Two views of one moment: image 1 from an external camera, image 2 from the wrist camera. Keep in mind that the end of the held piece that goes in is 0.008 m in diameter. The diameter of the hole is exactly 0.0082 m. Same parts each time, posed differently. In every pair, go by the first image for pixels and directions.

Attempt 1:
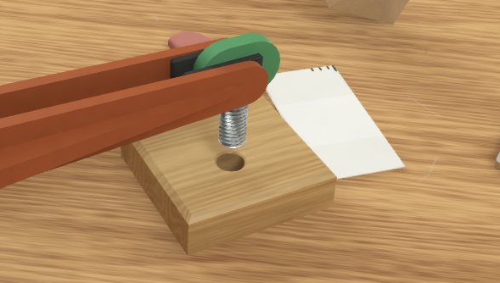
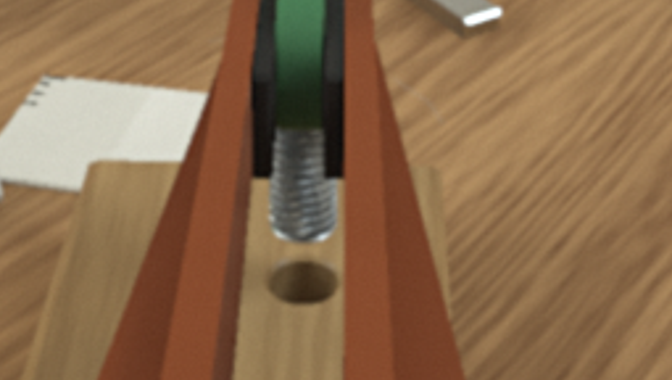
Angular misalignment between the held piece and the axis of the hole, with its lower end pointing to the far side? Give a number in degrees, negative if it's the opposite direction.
0
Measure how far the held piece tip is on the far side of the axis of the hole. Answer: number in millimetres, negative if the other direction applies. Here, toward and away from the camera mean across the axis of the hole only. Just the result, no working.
0.0
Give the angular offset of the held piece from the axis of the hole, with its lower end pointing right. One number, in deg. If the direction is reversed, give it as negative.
0
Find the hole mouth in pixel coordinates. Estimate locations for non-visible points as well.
(230, 160)

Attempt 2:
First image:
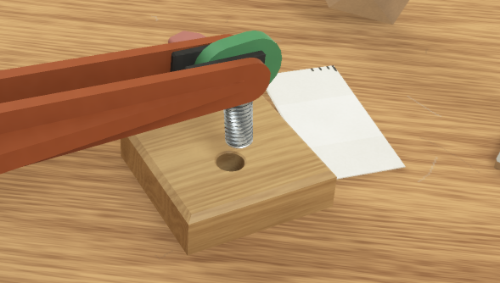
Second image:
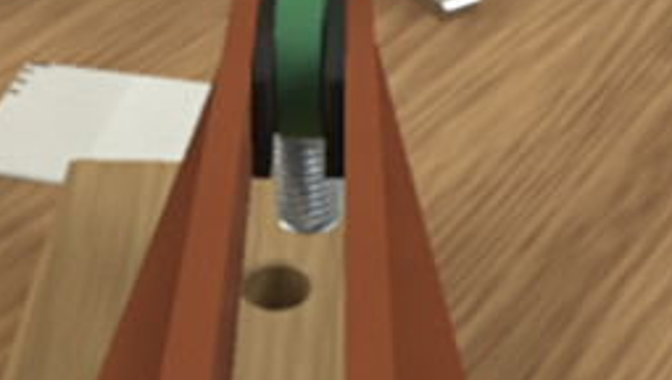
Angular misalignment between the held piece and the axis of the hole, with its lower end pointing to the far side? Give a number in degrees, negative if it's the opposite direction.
1
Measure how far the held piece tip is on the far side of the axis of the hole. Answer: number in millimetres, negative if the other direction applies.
-3.4
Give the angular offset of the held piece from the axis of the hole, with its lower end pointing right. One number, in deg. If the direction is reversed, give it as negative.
4
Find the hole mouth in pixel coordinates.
(230, 160)

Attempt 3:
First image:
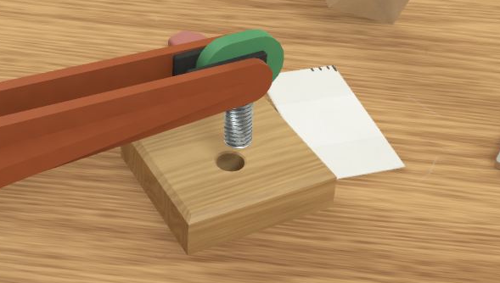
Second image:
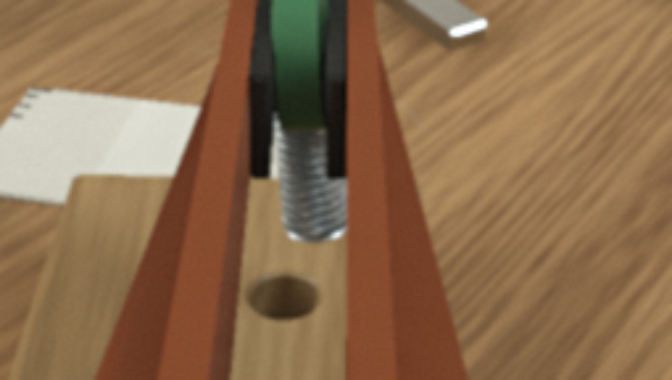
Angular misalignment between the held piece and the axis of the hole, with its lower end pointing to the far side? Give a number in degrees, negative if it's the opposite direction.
-3
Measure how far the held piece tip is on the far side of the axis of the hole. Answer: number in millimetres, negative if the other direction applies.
-3.4
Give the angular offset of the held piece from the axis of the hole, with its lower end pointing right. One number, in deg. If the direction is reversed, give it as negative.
2
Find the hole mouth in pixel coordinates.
(230, 160)
